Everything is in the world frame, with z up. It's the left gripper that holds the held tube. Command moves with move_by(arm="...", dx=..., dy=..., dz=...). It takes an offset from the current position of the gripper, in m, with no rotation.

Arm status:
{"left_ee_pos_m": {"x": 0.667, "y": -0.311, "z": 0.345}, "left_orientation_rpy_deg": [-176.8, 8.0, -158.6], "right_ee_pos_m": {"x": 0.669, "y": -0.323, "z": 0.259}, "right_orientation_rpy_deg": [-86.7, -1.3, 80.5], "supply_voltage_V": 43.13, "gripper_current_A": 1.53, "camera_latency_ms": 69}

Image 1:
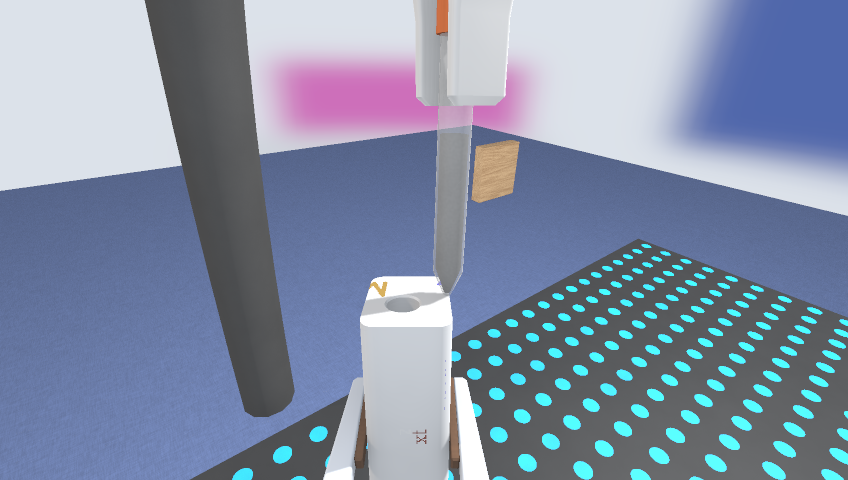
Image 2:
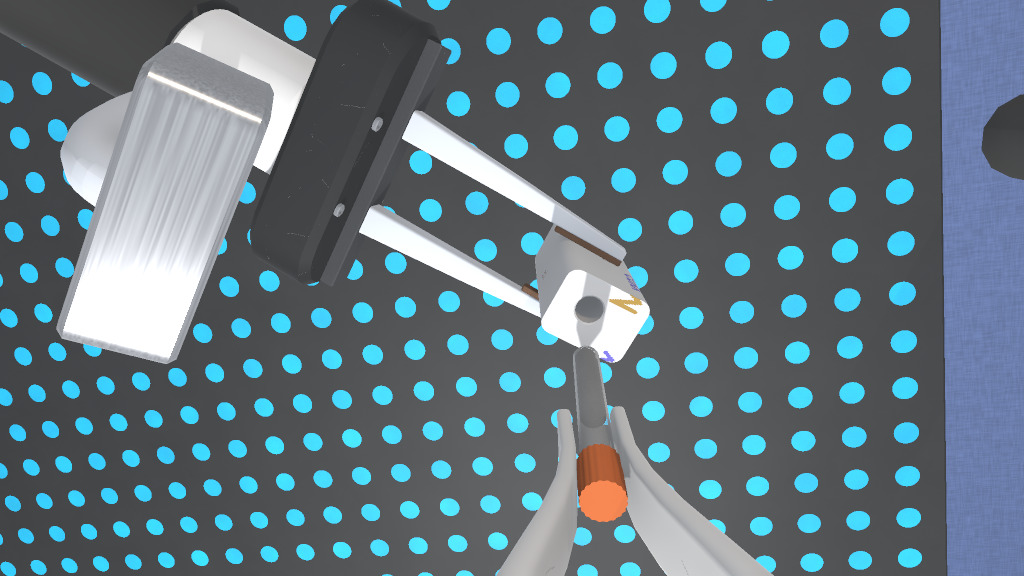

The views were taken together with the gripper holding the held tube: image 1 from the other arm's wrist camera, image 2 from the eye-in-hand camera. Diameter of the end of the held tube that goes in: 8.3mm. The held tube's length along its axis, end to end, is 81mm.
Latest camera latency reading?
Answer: 69 ms
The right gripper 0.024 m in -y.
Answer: move_by(arm="right", dx=0.000, dy=-0.024, dz=0.000)
